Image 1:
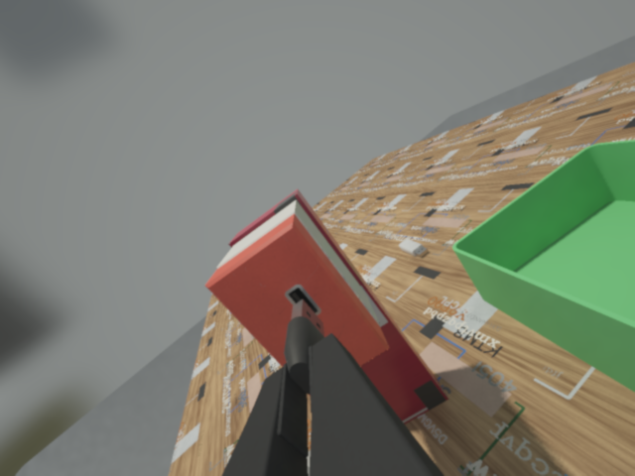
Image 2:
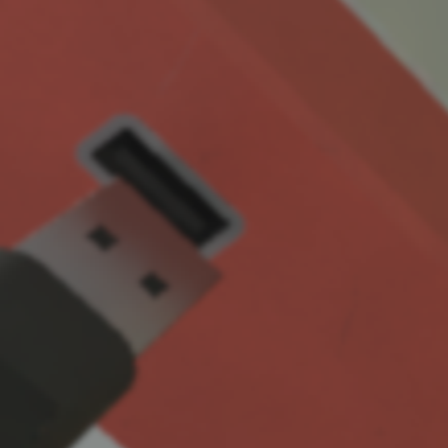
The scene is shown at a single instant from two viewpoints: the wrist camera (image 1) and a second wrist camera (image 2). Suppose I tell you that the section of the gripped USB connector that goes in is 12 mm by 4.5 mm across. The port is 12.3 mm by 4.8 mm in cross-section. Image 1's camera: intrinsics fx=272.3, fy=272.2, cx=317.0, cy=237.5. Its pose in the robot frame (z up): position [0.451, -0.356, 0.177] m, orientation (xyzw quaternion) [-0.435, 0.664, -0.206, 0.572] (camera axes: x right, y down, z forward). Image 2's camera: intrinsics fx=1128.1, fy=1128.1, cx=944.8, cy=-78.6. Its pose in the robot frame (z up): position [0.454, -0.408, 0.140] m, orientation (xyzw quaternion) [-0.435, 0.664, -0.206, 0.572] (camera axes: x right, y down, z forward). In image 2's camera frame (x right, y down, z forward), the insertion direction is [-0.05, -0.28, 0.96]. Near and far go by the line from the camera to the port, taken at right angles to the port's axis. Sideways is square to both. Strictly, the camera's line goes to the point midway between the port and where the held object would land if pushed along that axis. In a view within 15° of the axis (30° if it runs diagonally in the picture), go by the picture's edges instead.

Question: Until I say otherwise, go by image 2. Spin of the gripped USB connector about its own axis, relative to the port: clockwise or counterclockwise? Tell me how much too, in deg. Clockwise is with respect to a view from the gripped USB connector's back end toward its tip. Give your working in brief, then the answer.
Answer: Across its tip, its midline runs from (100, 189) to (208, 289)
Matched to the port, that would run from (102, 187) to (206, 290)
So it's rolled about 2° counterclockwise
=> counterclockwise, 2°

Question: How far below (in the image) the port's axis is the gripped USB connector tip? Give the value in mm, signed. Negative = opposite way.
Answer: +2.8

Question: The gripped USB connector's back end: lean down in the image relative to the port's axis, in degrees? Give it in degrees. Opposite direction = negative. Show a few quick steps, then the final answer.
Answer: Tip at (155, 240)
10 mm back along its center line: (69, 308)
If it were straight, that would be at (73, 313)
The difference has a component of 6.1 px up in the image
At about 13.87 px/mm, that's 6.1 / 13.87 = 0.4 mm
Its back end leans asin(0.4 / 10) = 2° that way, so its tip points down in the image
=> -2

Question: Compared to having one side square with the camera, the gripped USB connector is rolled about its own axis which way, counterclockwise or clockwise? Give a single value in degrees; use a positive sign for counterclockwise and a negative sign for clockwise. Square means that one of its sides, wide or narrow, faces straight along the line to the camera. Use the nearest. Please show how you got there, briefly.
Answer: Across its tip, its midline runs from (100, 189) to (208, 289)
Square to the camera, that would run from (100, 189) to (208, 289)
So it's rolled about 0°
=> 0
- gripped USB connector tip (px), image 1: (308, 314)
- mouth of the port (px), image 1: (303, 302)
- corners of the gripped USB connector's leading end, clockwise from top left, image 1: (292, 306), (302, 298), (323, 323), (313, 330)
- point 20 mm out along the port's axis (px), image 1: (303, 337)
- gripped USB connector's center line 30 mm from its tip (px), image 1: (307, 379)
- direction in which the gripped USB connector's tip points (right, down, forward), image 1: [-0.03, -0.25, 0.97]
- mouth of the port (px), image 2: (161, 190)
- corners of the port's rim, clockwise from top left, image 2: (87, 154), (127, 124), (233, 224), (194, 253)
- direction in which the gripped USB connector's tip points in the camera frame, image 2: [-0.03, -0.25, 0.97]
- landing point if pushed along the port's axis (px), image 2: (186, 212)
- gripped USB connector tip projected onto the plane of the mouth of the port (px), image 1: (307, 308)
